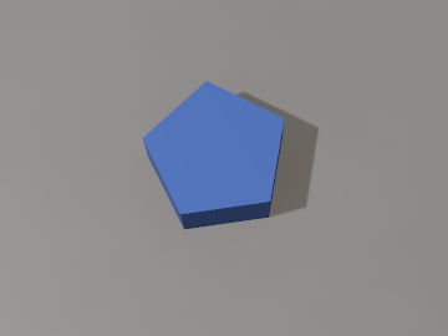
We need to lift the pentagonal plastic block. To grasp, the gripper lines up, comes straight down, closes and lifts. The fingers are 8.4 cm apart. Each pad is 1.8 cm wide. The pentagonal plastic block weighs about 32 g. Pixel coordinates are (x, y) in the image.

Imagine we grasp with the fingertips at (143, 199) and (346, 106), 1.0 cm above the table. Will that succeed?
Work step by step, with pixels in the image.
Way in: clear.
The fingers overlap it by 1.0 cm from their tips.
Width at the pads: 4.9 cm
Once gripped, the pads press on it head-on.
Weight: about 32 g
Center of mass: (217, 159), 0.3 cm horizontally from the middle of where it's gripped
The pads can hold that.
Answer: Yes
